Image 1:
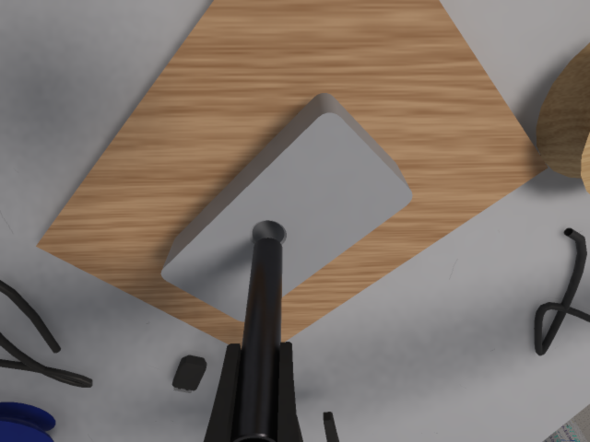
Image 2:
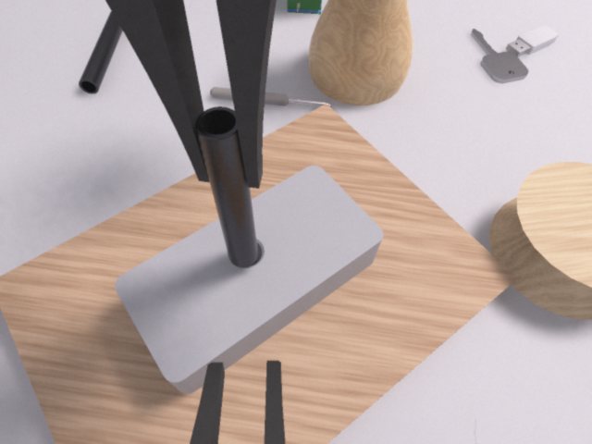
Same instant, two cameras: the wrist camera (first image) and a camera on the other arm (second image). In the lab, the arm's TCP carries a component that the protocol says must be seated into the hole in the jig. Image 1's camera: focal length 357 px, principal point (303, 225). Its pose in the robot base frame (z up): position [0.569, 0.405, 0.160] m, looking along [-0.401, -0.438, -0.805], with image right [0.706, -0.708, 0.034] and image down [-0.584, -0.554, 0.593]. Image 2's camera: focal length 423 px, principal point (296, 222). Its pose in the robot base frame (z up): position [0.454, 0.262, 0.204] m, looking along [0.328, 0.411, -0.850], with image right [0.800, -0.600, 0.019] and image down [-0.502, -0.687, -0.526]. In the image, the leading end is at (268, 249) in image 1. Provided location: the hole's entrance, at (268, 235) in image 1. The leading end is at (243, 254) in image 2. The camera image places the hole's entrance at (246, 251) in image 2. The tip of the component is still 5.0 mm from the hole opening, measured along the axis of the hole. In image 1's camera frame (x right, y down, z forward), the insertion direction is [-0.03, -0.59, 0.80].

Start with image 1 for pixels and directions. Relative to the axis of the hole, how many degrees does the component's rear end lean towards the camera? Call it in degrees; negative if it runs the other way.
0.0
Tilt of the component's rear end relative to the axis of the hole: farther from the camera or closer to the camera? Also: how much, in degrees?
0.0°
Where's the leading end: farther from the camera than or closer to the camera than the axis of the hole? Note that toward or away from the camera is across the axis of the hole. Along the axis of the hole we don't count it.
Farther
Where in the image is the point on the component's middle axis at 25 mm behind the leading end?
(265, 291)
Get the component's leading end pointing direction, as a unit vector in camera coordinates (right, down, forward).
[-0.03, -0.59, 0.80]
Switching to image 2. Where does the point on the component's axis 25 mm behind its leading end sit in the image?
(237, 224)
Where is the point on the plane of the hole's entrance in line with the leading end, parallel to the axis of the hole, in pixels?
(244, 259)
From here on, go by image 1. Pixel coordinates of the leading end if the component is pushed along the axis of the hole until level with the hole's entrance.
(268, 241)
